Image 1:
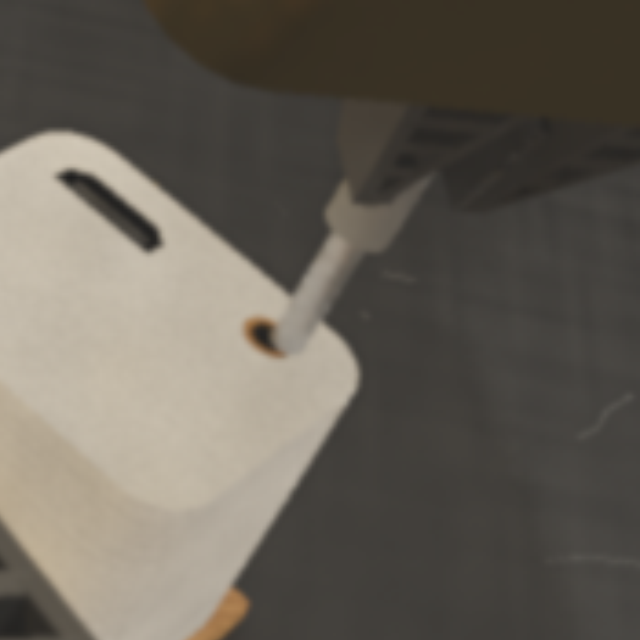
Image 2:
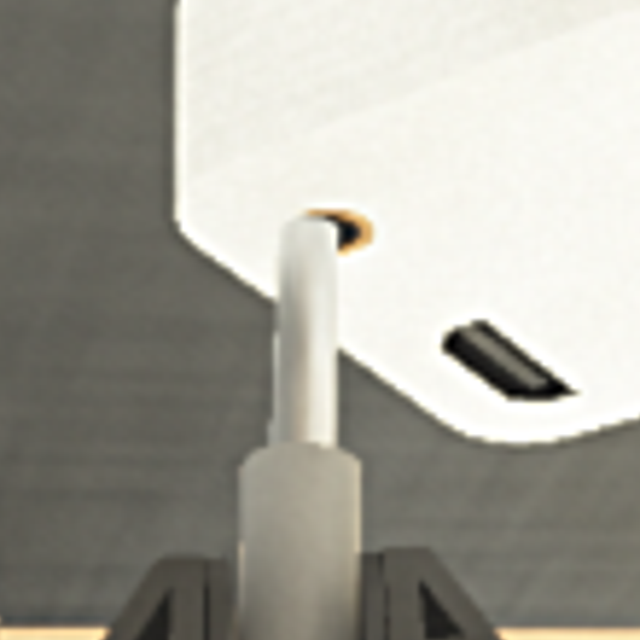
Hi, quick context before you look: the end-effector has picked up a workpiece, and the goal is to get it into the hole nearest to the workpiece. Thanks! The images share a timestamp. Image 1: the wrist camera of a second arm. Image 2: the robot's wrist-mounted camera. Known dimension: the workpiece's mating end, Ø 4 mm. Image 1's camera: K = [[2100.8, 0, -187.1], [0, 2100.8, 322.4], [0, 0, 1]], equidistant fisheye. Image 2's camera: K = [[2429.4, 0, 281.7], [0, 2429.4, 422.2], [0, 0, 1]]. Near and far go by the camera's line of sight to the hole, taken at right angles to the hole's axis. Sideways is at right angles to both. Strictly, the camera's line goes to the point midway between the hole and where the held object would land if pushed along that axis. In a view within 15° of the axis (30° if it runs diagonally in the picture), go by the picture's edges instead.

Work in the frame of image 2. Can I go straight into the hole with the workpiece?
Not yet. Tilt the workpiece's rear end 2 deg to the right, pivoting on its tip. Move the workpiece 1.4 mm to the right and 1.4 mm further from the camera. Then slide it straight in.

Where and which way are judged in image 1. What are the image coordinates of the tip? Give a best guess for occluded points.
(284, 345)

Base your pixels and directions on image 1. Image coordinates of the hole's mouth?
(268, 337)

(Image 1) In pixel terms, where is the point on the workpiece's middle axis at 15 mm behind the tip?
(345, 247)

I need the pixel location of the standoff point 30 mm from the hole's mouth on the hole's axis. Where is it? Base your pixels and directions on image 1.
(383, 131)

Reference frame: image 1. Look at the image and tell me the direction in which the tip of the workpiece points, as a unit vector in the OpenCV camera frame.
[-0.29, 0.69, 0.66]

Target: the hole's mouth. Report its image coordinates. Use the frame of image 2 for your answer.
(329, 232)

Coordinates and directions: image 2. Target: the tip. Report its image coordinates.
(308, 225)

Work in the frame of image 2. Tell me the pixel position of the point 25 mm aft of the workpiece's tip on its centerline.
(299, 570)

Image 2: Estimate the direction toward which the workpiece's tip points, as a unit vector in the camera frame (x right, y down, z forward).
[0.03, -0.89, 0.45]

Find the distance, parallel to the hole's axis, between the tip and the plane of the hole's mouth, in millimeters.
0.2 mm

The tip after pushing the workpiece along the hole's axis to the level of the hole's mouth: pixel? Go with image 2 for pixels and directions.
(308, 222)

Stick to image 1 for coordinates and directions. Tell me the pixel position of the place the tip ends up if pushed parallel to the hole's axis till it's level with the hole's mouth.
(283, 346)
